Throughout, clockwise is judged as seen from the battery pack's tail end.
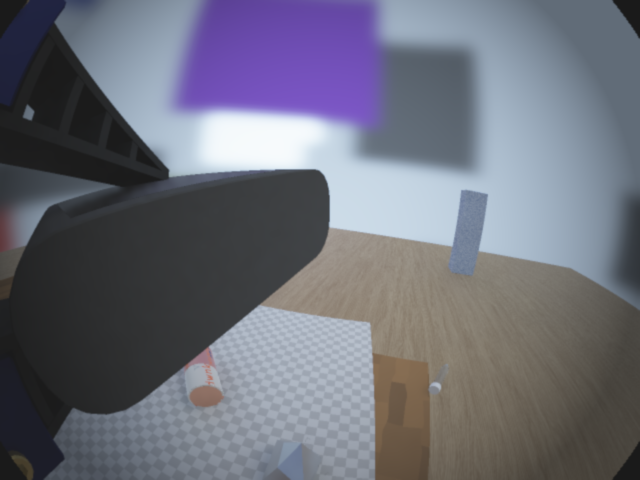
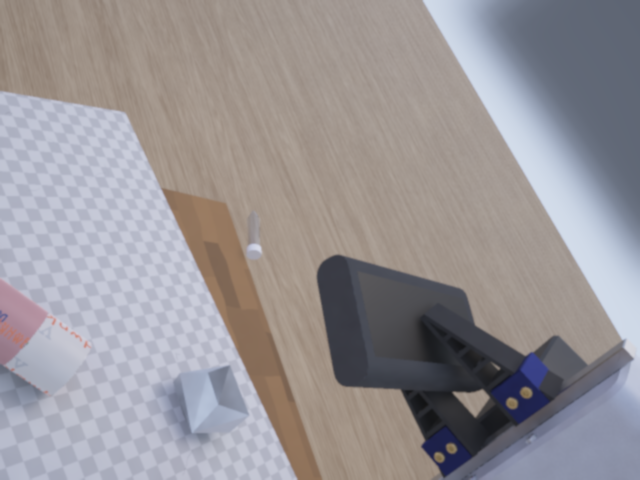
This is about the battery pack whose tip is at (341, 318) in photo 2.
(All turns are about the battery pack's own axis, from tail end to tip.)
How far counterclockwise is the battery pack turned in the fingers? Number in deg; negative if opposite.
17

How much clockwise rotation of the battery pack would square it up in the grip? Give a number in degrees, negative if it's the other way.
17
